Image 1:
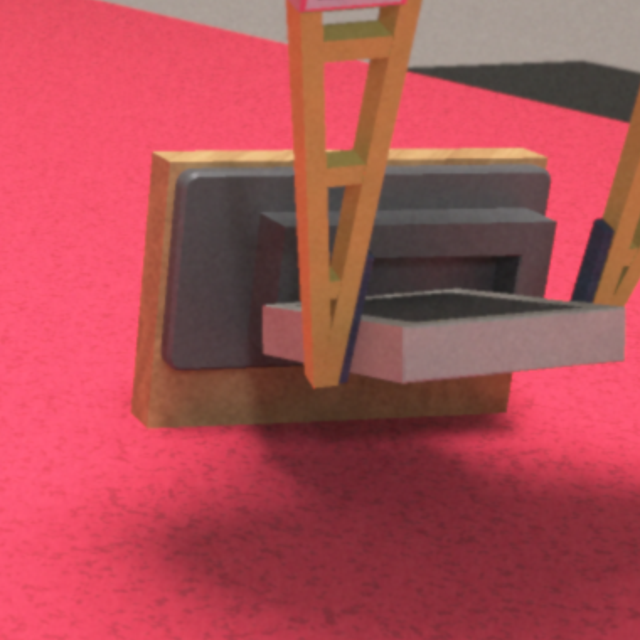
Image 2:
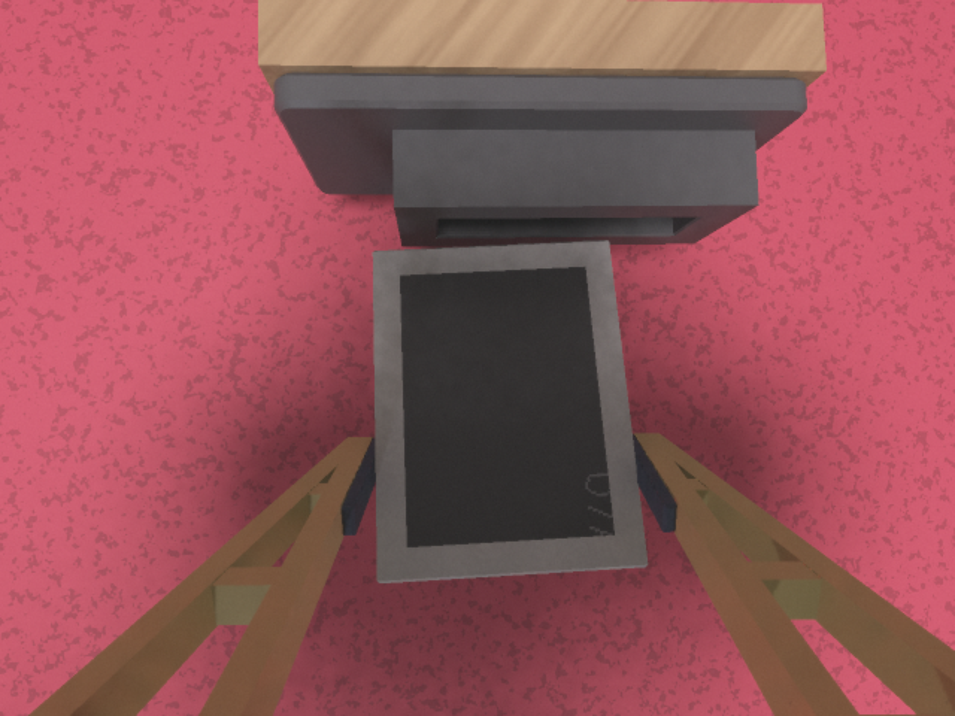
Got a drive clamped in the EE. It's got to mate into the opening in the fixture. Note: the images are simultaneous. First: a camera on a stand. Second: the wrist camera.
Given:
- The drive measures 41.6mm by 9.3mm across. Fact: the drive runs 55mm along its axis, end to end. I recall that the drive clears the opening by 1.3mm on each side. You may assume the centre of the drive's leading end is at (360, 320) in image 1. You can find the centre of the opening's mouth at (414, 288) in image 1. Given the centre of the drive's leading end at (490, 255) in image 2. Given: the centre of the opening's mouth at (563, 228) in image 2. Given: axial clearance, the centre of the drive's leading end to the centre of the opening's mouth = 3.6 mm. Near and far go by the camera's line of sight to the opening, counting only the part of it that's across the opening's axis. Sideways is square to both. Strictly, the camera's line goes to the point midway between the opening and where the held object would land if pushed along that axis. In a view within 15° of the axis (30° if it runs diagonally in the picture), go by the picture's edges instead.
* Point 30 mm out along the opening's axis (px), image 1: (491, 330)
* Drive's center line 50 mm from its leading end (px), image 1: (500, 342)
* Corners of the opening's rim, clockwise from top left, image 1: (314, 261), (520, 256), (511, 314), (307, 320)
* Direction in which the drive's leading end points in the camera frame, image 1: [-0.24, -0.18, 0.95]
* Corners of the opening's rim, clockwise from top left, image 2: (438, 219), (699, 217), (673, 235), (437, 237)
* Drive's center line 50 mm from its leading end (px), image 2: (509, 539)
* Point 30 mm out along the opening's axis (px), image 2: (570, 398)
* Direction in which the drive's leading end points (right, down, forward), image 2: [-0.06, -0.96, 0.26]
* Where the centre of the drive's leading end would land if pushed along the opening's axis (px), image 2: (489, 236)
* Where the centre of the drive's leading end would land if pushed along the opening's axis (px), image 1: (352, 315)
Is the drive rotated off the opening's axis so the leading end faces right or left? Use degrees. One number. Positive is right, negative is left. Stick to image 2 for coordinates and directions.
-3
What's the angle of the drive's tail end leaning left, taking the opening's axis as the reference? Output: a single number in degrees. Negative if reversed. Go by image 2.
-3
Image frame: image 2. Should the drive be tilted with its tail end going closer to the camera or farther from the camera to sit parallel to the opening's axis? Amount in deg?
Farther, 11 degrees
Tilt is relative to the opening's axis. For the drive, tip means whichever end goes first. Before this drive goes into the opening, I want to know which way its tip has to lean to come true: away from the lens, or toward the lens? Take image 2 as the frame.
Toward the lens
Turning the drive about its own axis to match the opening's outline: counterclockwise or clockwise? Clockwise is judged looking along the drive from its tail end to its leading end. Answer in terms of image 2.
Clockwise
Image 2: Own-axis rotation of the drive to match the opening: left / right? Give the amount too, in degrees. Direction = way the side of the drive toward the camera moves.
Right, 3 degrees
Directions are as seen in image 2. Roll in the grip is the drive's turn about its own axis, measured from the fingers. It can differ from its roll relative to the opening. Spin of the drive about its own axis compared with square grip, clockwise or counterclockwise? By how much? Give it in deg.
Clockwise, 2 degrees
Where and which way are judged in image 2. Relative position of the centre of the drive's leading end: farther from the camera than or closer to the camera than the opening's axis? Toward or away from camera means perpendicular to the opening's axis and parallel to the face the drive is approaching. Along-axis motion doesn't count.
Farther
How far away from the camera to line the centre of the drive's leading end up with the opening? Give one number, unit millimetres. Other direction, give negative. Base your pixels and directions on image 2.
-3.2
